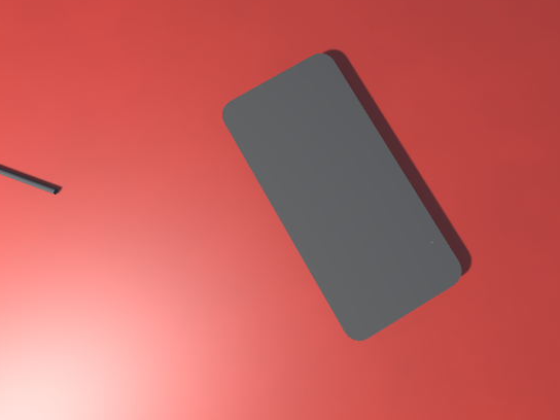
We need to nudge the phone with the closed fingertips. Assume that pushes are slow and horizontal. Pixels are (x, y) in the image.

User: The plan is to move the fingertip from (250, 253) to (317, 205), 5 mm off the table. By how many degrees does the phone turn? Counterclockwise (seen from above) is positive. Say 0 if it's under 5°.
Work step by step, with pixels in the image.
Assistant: In the image, it goes mostly right.
The center of mass is at (338, 191).
The push's line passes through the center of mass.
Pushing right, through the center of mass, slides it with almost no turn.
Answer: 0
